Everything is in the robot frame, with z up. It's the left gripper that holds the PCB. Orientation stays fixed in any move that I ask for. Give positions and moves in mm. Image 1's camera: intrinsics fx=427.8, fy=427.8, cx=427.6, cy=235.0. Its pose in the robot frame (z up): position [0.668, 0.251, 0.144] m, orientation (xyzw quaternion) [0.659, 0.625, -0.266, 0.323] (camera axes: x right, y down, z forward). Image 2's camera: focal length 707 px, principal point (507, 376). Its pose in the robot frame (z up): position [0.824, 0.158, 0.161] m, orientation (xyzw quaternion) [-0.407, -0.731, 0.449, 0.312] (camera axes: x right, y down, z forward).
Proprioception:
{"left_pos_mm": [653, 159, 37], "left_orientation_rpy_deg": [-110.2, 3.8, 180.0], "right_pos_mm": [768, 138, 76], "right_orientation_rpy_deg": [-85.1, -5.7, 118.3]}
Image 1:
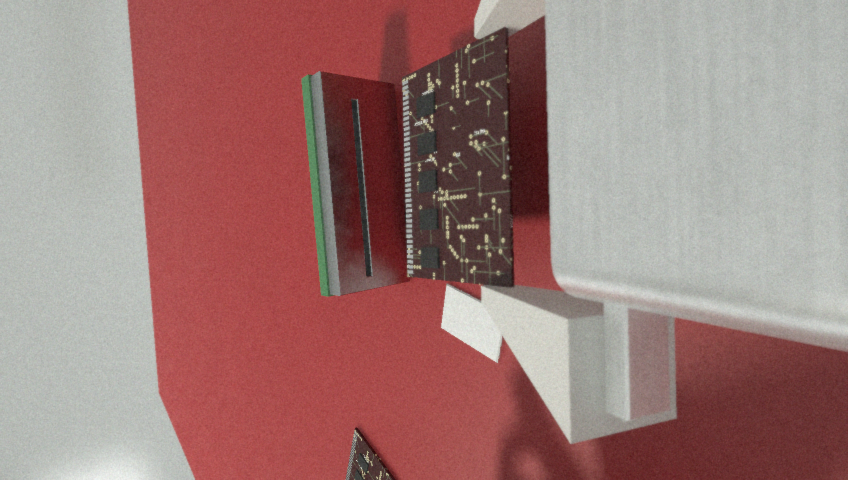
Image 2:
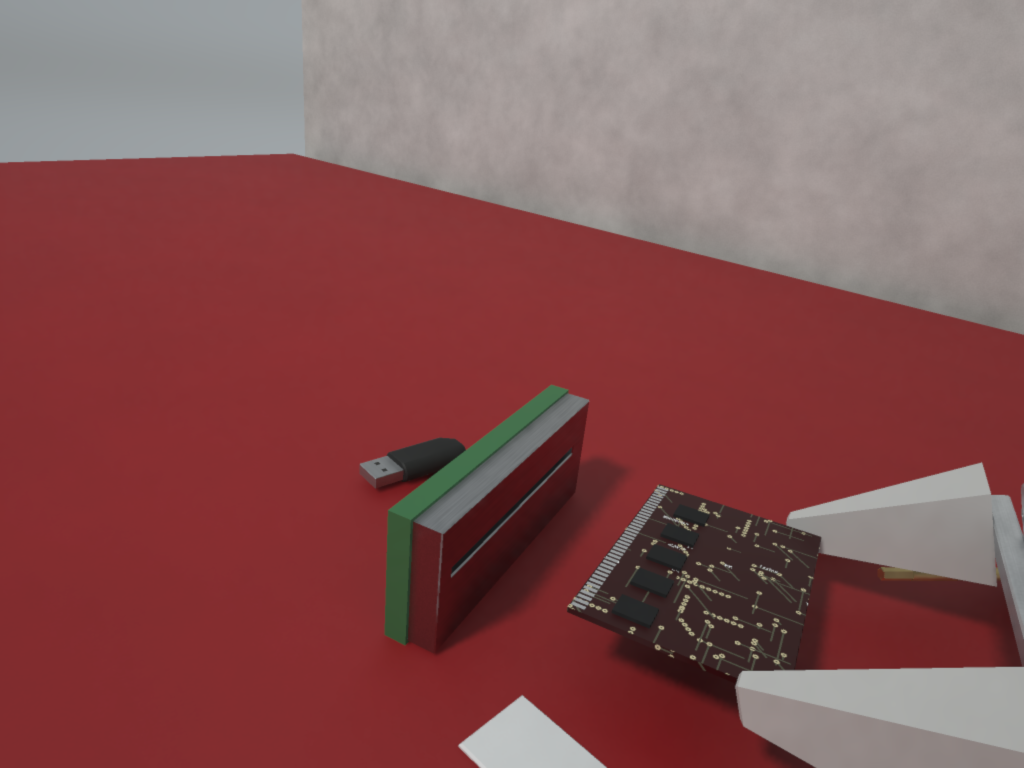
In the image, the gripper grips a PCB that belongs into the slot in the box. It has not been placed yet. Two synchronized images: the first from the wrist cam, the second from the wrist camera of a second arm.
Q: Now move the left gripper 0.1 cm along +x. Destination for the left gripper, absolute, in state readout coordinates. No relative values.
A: [654, 159, 37]
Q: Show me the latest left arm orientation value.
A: [-110.2, 3.8, 180.0]
